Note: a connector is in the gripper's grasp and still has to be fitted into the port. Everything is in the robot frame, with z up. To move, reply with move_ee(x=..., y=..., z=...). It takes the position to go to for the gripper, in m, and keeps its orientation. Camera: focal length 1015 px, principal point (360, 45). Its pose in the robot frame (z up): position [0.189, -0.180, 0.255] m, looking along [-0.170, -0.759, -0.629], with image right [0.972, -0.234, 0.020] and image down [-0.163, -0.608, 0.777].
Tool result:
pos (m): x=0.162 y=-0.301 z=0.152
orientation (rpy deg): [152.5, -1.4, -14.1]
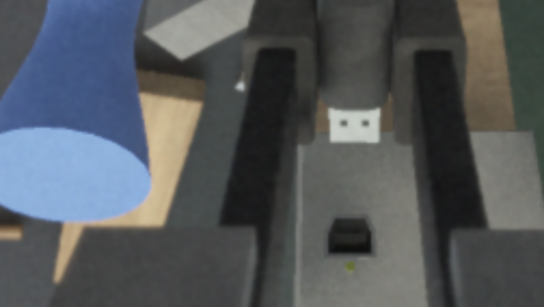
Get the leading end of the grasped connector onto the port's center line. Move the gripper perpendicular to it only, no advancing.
move_ee(x=0.161, y=-0.301, z=0.151)
